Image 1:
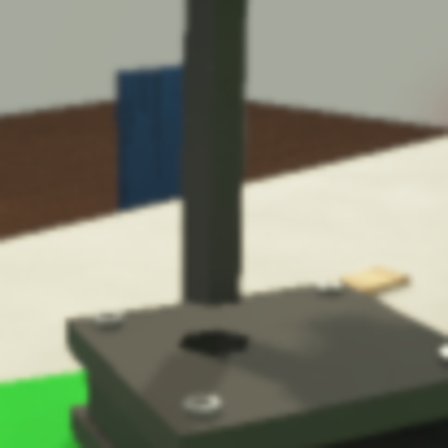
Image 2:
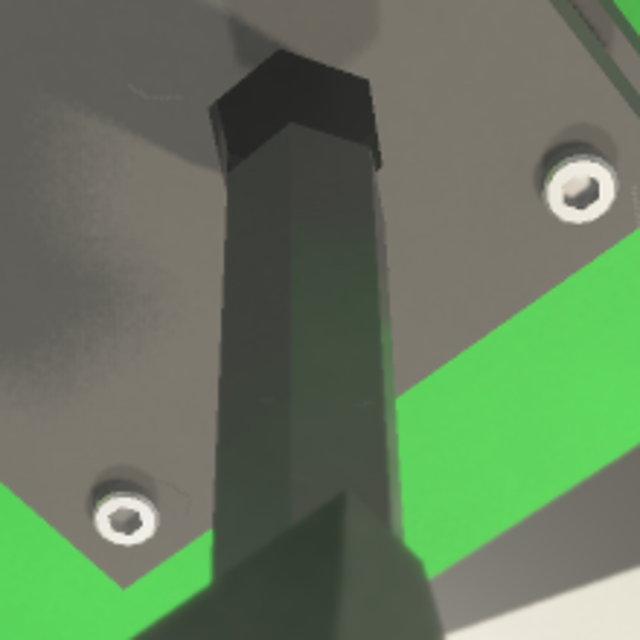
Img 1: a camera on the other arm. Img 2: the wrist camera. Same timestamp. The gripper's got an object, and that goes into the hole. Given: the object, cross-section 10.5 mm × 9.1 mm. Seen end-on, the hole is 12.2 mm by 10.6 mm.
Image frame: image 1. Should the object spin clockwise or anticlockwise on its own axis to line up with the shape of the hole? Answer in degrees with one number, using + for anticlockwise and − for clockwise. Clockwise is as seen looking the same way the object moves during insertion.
-1
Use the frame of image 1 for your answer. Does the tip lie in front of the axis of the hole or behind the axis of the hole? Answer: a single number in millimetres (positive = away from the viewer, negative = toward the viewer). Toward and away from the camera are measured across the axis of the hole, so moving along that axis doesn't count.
0.8
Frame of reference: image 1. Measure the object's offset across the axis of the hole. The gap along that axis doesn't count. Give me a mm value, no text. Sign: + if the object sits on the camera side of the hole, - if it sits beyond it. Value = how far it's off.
-0.8
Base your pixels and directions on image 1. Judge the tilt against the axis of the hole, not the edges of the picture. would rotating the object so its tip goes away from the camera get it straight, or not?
yes
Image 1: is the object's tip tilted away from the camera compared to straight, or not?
no
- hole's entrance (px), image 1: (214, 342)
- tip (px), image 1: (211, 297)
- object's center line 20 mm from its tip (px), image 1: (213, 168)
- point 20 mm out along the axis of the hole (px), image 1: (214, 216)
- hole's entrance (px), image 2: (296, 137)
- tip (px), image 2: (306, 198)
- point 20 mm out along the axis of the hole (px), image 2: (298, 295)
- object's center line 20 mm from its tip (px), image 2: (308, 380)
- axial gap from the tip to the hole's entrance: 7.1 mm
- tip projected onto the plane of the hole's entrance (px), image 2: (305, 146)
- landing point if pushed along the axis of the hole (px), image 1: (211, 340)
